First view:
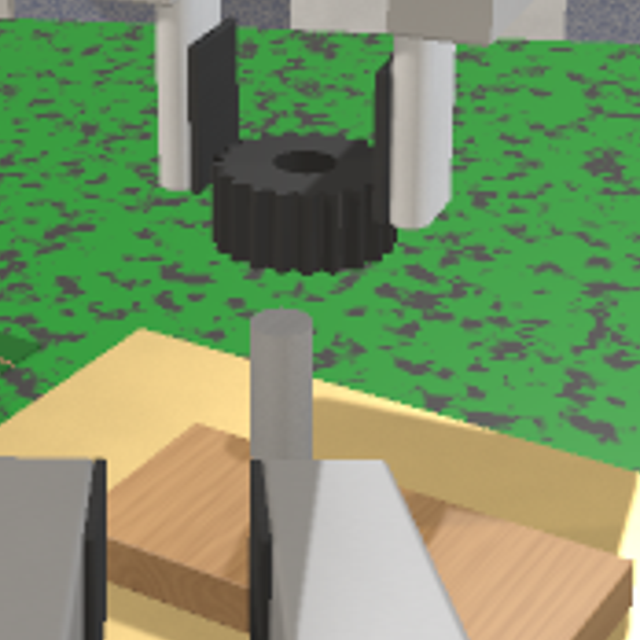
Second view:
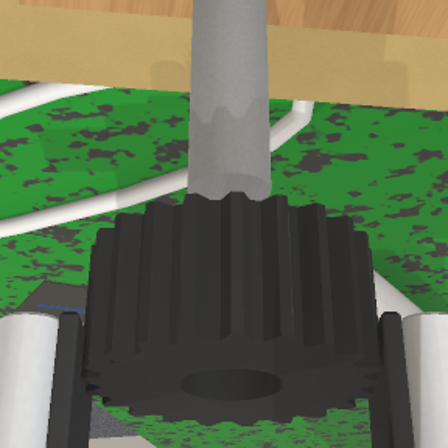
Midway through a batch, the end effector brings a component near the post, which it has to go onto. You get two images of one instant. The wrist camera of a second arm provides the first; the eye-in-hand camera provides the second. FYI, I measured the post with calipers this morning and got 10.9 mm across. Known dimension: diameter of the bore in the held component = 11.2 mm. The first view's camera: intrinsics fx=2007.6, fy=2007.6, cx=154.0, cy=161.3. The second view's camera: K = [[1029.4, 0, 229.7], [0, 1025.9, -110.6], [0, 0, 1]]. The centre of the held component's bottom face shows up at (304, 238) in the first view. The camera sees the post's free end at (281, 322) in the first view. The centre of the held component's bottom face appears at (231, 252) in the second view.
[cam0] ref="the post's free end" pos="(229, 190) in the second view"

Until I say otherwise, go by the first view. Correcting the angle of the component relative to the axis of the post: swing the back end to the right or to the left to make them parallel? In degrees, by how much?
left, 1°
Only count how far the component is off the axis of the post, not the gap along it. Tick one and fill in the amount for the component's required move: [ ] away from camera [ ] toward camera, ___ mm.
Toward camera, 8.9 mm
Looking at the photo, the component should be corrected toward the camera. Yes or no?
Yes
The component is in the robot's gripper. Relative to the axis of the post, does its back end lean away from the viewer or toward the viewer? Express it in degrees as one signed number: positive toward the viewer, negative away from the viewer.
-1
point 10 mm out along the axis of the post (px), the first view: (281, 269)
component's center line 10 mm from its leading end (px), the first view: (305, 185)
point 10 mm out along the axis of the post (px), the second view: (229, 267)
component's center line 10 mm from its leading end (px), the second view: (231, 343)
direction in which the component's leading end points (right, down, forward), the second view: [0.00, -0.75, 0.66]
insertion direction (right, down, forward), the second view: [0.00, -0.77, 0.64]
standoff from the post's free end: 11.8 mm
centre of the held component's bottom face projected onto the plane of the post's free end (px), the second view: (231, 157)
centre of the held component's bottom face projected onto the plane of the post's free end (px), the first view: (303, 299)
